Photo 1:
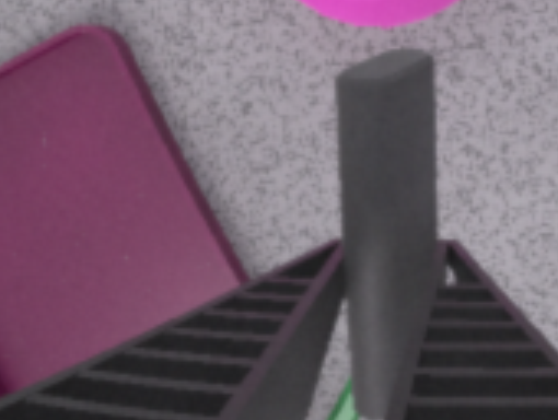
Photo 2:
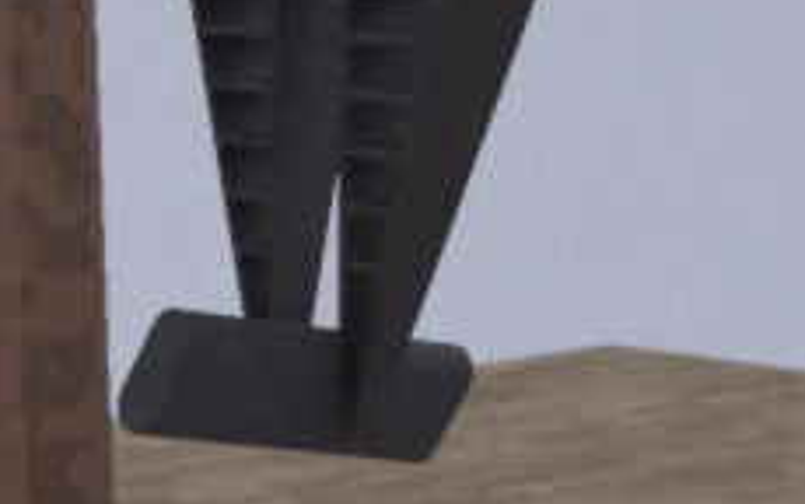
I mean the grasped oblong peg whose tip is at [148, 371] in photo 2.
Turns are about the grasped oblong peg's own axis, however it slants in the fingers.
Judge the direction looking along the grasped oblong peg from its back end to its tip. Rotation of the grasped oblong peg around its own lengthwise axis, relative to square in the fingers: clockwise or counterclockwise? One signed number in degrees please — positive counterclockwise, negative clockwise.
24

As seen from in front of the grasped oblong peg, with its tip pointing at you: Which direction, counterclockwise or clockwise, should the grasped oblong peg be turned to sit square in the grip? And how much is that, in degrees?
counterclockwise, 24 deg

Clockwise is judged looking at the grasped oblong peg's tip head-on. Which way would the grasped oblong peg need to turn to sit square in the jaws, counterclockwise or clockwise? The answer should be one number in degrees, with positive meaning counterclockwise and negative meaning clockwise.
24
